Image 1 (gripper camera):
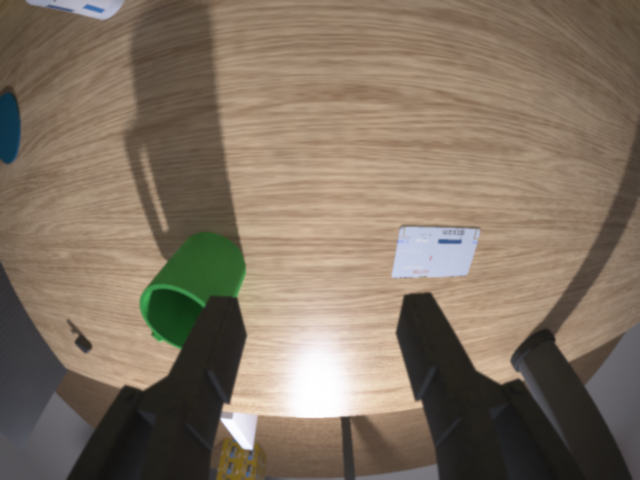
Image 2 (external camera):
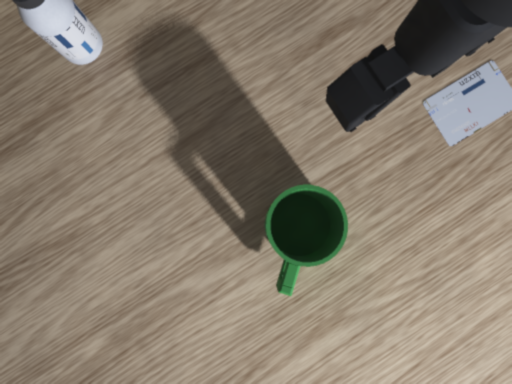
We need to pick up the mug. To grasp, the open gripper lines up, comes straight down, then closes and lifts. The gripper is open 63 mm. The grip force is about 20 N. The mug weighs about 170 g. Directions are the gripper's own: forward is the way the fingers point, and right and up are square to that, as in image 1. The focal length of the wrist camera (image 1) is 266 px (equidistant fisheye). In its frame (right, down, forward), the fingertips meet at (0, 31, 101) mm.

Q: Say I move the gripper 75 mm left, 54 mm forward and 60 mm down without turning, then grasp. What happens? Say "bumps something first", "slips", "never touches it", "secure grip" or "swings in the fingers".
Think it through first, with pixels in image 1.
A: Open fingertips: (180, 321) and (258, 326)
Their height above the table: 74 mm
Way in: clear.
The fingers overlap it by 7 mm from their tips.
Width at the pads: 7 mm
Once gripped, the pads press on it about 10° from head-on.
Weight: about 170 g
Center of mass: (195, 289), 37 mm horizontally from the middle of where it's gripped
The pads can hold that.
Answer: secure grip

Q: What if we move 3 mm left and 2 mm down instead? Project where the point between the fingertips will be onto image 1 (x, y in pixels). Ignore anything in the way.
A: (314, 321)

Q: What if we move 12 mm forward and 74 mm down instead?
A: (322, 388)
